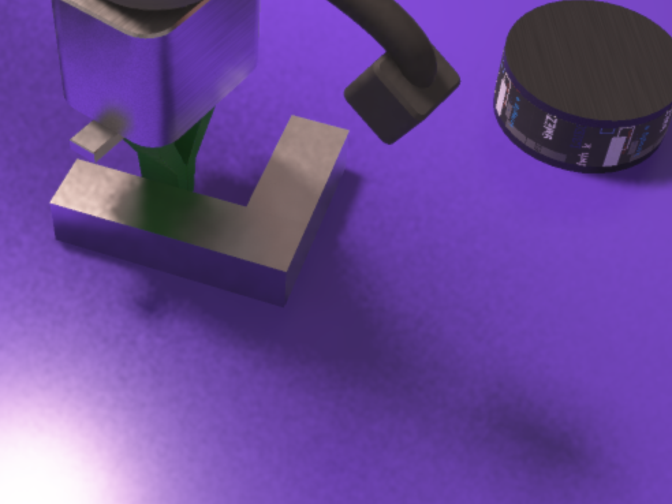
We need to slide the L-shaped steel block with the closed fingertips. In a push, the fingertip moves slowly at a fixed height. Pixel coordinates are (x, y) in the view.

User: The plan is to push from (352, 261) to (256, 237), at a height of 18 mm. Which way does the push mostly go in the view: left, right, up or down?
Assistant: left

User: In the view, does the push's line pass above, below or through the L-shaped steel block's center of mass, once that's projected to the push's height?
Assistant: Below it

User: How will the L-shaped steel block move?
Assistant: It slides, and turns clockwise by about 15° (seen from above).
